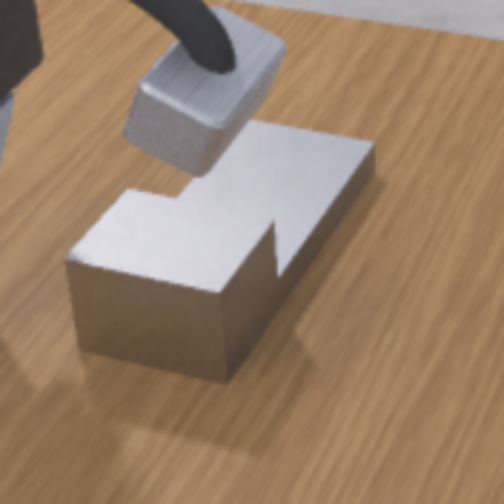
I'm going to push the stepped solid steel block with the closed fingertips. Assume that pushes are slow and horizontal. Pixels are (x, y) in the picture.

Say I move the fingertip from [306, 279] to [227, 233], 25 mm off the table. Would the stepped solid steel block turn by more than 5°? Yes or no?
No
